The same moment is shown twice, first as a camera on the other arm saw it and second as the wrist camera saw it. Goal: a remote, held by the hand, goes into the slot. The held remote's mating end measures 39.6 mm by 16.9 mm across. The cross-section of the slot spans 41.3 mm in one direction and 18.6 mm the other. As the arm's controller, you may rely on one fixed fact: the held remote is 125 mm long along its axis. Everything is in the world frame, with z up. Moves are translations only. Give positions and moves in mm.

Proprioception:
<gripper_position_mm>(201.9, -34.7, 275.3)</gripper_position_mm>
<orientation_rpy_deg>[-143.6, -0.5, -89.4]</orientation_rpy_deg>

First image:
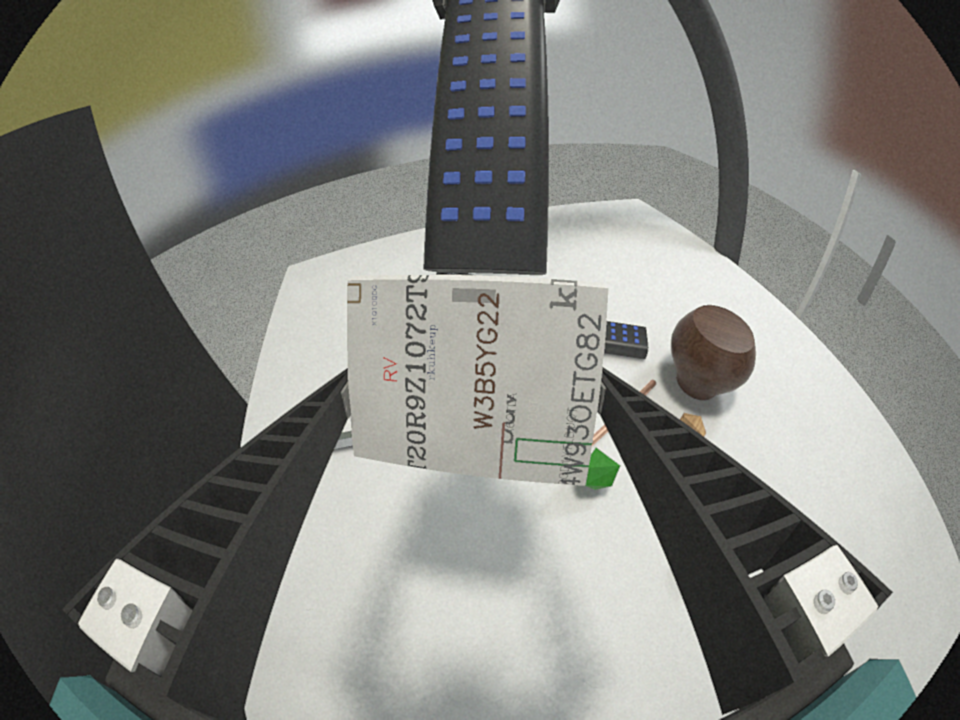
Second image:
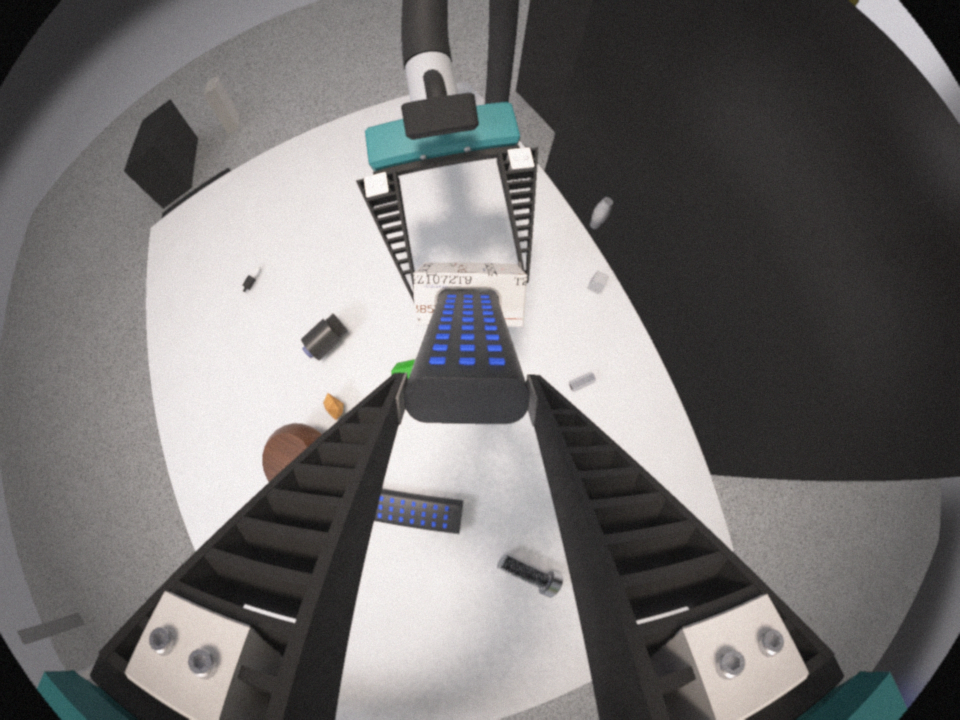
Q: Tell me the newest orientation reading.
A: [-143.6, -0.5, -89.4]
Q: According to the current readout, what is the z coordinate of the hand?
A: 275.3
